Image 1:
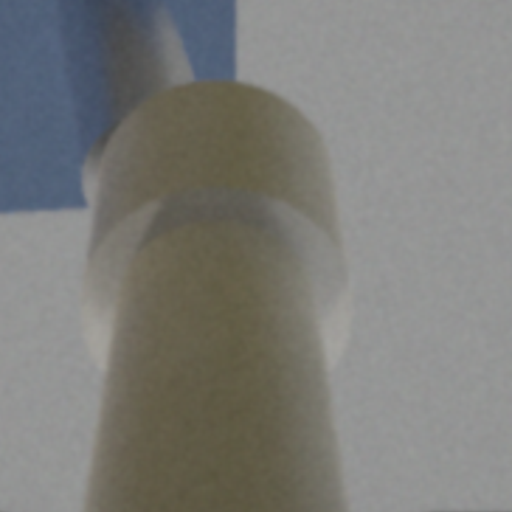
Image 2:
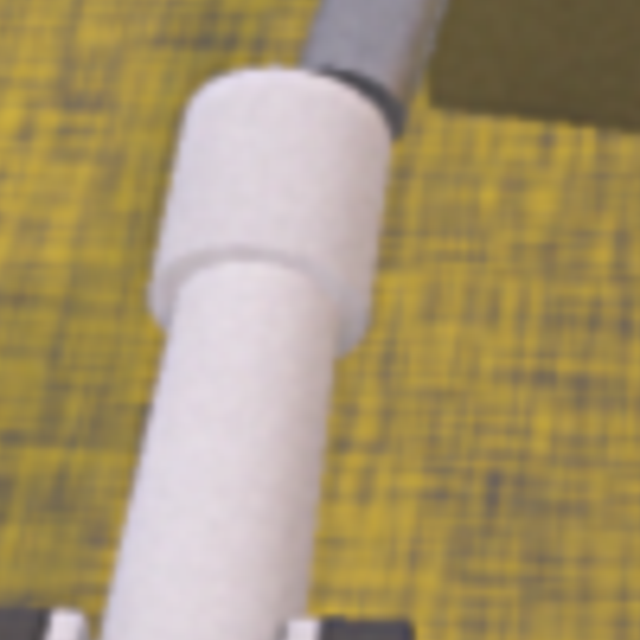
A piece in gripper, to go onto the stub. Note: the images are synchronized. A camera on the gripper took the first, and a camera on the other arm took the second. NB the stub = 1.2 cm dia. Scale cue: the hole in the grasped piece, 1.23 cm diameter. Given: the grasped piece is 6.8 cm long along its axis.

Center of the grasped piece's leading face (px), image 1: (216, 189)
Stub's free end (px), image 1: (153, 177)
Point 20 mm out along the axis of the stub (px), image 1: (181, 289)
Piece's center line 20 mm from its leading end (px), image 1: (216, 306)
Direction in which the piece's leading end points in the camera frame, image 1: [0.00, -0.44, 0.90]
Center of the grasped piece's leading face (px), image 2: (288, 133)
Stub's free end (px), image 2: (346, 109)
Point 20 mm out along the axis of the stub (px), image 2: (292, 276)
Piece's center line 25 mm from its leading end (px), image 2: (251, 350)
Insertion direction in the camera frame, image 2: [0.19, -0.73, 0.65]
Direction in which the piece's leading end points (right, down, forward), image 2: [0.06, -0.74, 0.67]
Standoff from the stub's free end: 3.6 mm
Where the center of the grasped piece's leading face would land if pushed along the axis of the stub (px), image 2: (298, 105)
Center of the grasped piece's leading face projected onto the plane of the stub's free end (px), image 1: (210, 171)
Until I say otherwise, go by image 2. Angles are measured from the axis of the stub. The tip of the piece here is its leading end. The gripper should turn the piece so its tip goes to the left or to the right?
So the tip goes to the right.
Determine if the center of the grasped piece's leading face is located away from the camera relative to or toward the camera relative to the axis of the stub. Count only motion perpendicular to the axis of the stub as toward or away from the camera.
Away
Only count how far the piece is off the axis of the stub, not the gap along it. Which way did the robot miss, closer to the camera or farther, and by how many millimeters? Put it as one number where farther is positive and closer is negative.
+1.7 mm
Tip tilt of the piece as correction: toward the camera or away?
As correction, the tip should be tilted 2° toward the camera.
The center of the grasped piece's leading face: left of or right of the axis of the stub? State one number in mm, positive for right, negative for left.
-4.6
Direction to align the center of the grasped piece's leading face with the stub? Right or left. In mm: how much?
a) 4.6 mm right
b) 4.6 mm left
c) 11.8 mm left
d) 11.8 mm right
a
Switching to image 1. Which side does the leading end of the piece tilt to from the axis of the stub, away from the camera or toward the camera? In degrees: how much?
Away, 2 degrees
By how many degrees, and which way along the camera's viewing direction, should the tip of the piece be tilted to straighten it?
2° toward the camera
